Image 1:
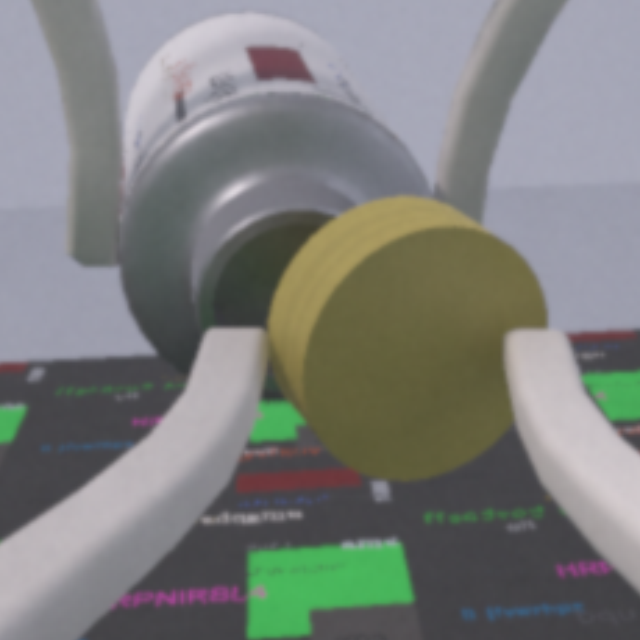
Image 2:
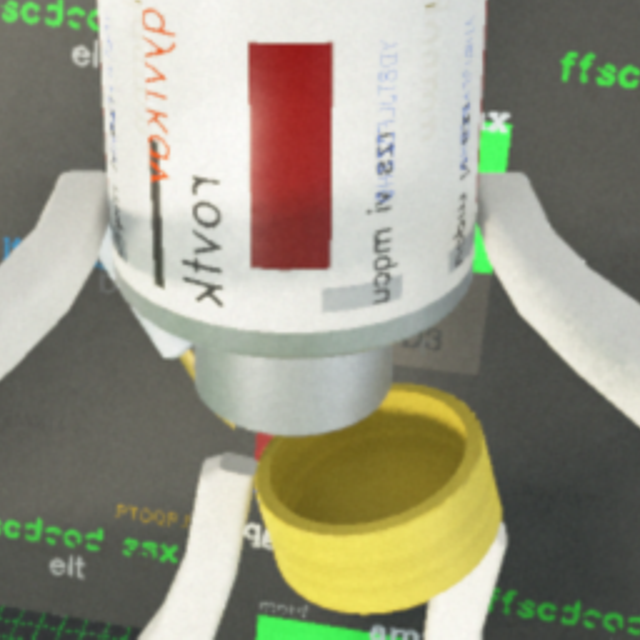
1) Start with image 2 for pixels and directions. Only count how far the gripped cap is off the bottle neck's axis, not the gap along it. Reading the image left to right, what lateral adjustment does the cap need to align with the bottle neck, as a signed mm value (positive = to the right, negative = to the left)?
-10 mm
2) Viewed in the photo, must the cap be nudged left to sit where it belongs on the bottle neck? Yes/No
Yes
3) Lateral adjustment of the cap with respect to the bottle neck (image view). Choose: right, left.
Left
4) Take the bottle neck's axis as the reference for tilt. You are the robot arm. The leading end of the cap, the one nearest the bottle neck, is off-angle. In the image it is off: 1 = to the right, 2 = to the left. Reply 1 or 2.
2
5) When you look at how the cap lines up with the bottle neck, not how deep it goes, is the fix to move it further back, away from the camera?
Yes
